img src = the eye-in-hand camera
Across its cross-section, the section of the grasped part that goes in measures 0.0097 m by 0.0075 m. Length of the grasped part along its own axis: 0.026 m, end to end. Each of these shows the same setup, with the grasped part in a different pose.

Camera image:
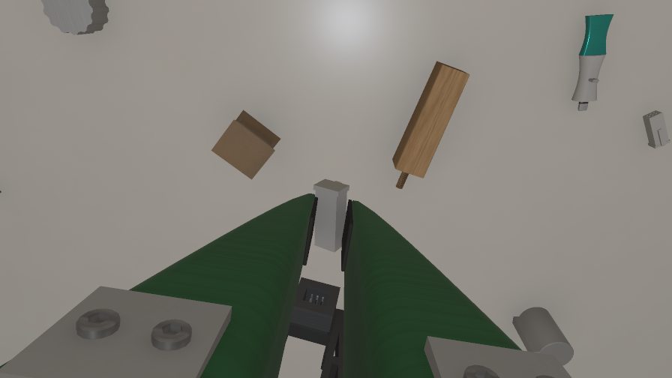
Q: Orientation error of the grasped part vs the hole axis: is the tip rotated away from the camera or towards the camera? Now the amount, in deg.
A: Towards, 13.7°
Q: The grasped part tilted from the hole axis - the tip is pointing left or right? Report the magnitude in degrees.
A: Right, 7.3°
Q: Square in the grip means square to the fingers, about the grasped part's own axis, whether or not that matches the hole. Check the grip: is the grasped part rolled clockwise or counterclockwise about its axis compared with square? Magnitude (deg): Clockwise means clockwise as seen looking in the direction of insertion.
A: Clockwise, 30.3°
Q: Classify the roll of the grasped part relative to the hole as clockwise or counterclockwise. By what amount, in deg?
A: Clockwise, 21.7°
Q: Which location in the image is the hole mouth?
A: [316, 296]
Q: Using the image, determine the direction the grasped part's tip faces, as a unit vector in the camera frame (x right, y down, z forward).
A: [-0.03, 0.92, 0.38]

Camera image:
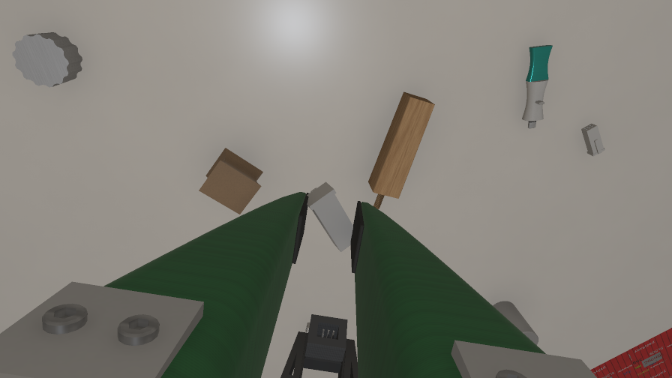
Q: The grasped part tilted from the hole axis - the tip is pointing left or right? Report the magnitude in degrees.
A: Right, 33.3°
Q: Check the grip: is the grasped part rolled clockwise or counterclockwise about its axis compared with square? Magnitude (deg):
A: Counterclockwise, 31.7°
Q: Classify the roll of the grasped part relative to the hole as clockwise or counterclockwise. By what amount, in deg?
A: Counterclockwise, 31.3°
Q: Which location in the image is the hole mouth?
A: [328, 330]
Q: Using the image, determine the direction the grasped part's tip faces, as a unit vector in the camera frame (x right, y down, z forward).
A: [0.43, 0.74, 0.51]

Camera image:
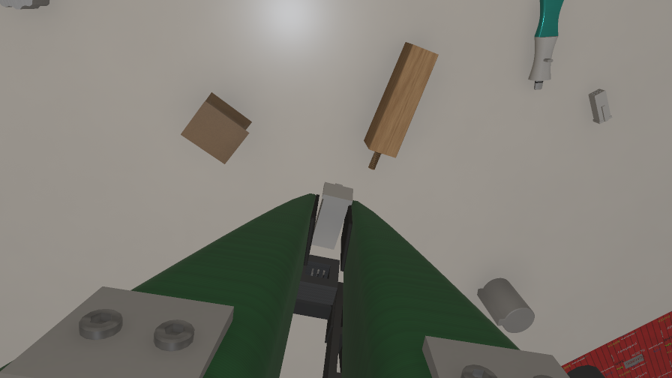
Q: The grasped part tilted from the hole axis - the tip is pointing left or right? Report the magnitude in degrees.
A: Left, 3.3°
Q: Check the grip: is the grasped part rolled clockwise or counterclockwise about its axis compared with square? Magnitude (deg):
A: Counterclockwise, 0.9°
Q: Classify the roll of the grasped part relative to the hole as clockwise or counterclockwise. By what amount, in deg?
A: Counterclockwise, 0.9°
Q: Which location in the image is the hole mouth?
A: [317, 269]
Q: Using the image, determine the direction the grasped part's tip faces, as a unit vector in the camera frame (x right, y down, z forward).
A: [-0.24, 0.78, 0.57]

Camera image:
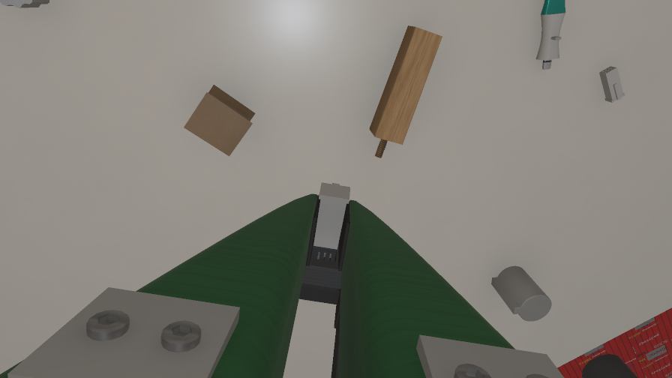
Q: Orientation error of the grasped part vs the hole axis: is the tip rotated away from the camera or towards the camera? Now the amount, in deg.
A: 0.0°
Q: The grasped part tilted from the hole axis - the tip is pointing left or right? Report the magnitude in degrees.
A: 0.0°
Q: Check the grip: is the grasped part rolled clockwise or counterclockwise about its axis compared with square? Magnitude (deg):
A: 0.0°
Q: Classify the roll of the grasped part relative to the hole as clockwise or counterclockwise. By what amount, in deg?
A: 0.0°
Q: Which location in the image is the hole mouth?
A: [324, 252]
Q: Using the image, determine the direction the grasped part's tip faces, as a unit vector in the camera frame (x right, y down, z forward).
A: [-0.14, 0.80, 0.58]

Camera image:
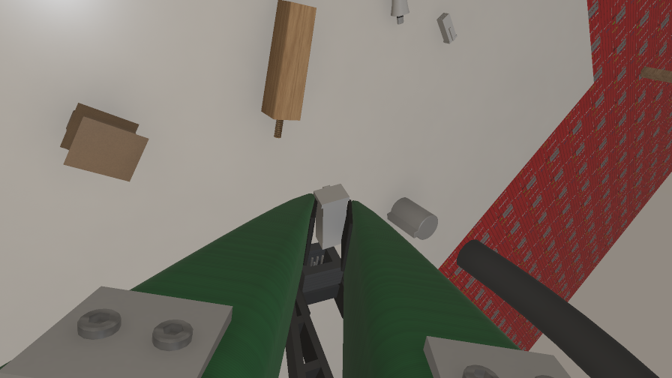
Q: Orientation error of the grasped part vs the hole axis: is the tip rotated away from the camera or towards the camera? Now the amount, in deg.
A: Away, 4.8°
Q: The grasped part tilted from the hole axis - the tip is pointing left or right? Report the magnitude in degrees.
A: Right, 6.9°
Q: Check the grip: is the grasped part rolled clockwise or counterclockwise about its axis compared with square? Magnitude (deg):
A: Counterclockwise, 29.1°
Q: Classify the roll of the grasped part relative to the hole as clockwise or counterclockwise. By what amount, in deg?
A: Counterclockwise, 0.5°
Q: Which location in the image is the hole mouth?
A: [318, 256]
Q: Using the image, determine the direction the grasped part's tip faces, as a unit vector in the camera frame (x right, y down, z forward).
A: [-0.03, 0.74, 0.67]

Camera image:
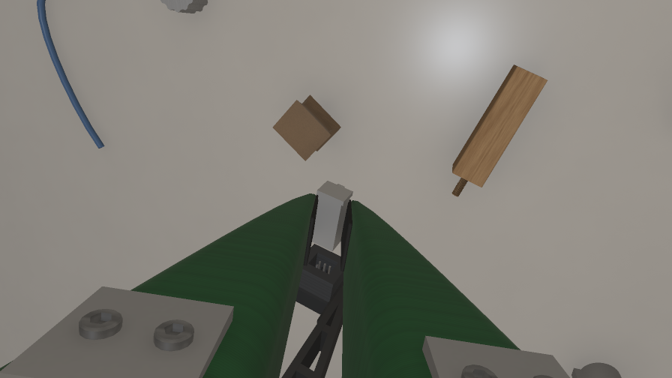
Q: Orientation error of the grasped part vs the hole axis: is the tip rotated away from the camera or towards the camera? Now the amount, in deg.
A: Away, 0.2°
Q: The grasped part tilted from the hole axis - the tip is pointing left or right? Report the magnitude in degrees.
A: 0.0°
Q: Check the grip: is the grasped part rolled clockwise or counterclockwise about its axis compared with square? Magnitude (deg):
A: Clockwise, 23.6°
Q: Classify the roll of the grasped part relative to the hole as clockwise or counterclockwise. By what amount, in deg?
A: 0.0°
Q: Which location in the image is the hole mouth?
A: [323, 263]
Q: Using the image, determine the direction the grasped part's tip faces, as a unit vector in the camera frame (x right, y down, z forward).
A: [-0.14, 0.80, 0.58]

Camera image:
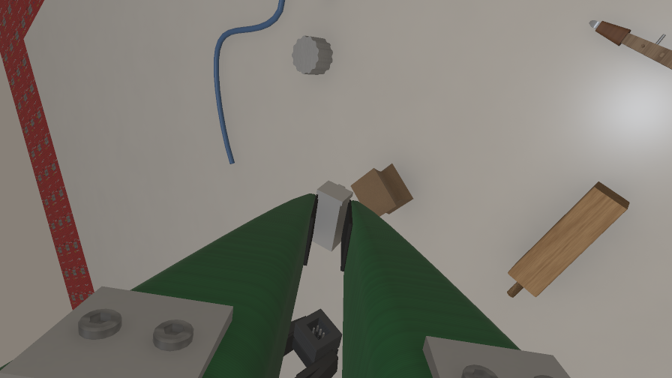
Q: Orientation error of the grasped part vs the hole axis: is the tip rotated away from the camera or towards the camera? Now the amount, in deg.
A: 0.0°
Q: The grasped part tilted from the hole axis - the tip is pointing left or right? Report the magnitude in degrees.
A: 0.0°
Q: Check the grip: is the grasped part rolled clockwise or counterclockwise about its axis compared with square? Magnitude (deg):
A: Clockwise, 27.6°
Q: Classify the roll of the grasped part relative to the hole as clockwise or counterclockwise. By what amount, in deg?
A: Counterclockwise, 19.9°
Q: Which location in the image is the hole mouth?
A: [318, 328]
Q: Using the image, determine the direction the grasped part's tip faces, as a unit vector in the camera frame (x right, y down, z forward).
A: [-0.14, 0.80, 0.58]

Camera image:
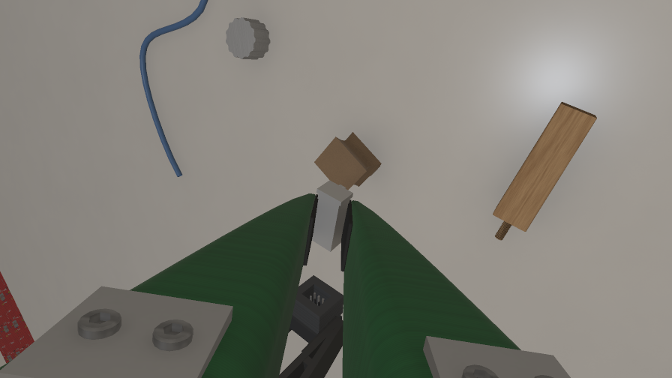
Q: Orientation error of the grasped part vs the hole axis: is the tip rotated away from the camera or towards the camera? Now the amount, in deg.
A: Away, 3.9°
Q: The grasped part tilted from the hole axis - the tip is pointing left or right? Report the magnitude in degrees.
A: Left, 4.9°
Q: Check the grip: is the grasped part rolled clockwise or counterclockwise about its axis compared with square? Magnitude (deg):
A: Clockwise, 31.5°
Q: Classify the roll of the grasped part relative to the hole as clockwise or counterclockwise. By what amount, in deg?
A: Counterclockwise, 4.7°
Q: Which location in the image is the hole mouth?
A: [316, 294]
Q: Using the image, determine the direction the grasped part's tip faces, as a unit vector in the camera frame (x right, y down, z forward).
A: [-0.14, 0.80, 0.58]
